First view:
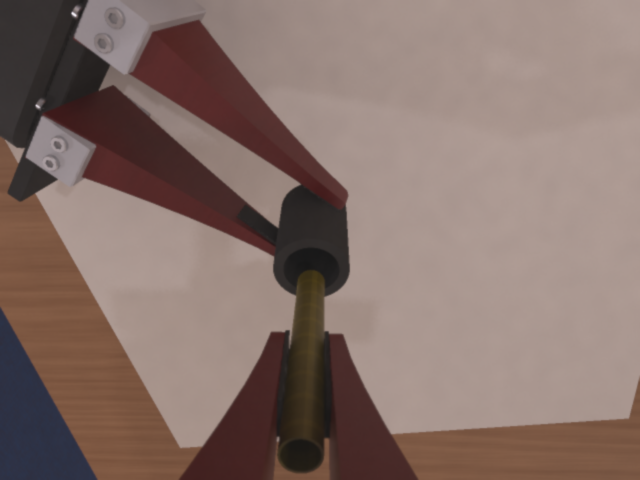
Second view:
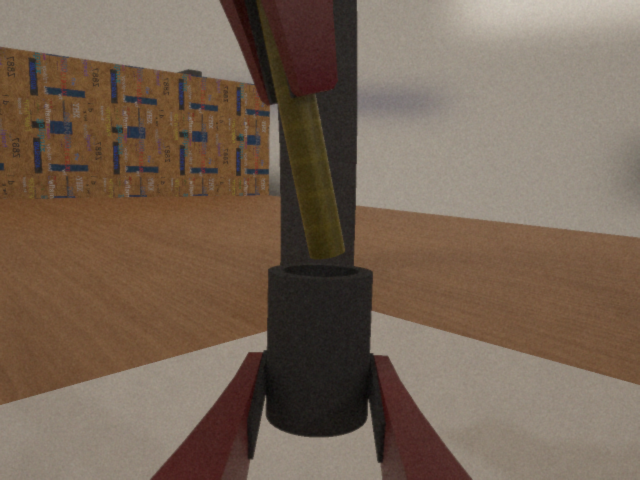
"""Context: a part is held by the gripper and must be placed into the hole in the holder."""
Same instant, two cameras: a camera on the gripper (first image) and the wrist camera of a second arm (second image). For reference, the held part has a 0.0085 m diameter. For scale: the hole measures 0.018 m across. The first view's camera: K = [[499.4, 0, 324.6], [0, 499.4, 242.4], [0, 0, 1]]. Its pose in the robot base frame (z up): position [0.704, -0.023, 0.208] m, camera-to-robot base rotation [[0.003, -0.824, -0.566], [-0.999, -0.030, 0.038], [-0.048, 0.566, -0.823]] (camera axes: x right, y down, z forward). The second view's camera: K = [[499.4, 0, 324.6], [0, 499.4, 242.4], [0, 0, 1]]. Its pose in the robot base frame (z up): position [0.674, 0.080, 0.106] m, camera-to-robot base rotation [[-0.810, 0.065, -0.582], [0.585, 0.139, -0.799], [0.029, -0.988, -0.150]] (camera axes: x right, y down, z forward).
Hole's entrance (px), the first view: [311, 270]
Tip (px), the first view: [311, 282]
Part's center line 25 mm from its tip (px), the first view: [308, 322]
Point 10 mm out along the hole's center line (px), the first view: [310, 291]
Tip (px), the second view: [327, 253]
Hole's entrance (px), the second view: [320, 270]
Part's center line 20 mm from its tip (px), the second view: [310, 170]
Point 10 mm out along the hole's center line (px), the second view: [321, 228]
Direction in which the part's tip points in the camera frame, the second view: [0.19, 0.95, 0.25]
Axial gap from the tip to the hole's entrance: 3.9 mm
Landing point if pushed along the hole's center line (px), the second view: [327, 269]
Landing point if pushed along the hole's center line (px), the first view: [311, 274]

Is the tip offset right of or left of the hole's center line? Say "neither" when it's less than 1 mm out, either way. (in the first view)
neither

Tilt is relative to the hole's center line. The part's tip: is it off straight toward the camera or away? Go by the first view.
Away, by 15°.

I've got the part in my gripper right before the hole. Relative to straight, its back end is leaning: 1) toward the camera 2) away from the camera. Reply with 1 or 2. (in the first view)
1

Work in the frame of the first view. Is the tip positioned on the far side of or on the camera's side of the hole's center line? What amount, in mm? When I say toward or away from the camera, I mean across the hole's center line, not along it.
1.8 mm to the far side

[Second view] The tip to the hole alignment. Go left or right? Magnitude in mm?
1.5 mm left

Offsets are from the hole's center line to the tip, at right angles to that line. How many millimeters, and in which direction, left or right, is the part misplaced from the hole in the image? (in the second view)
1.5 mm, right
